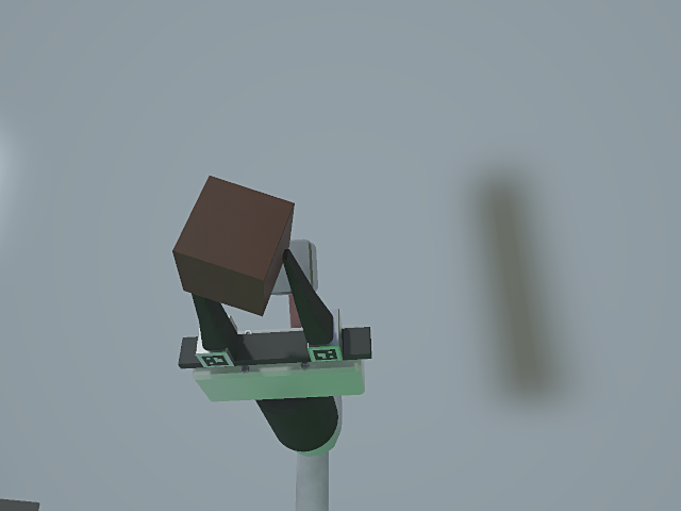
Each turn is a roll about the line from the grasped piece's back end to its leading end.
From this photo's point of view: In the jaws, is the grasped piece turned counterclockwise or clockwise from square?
clockwise
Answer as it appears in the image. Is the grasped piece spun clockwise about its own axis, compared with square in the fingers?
yes
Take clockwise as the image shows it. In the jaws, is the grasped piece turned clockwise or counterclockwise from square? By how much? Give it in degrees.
clockwise, 18°
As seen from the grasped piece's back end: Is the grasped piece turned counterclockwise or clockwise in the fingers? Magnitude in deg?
counterclockwise, 18°
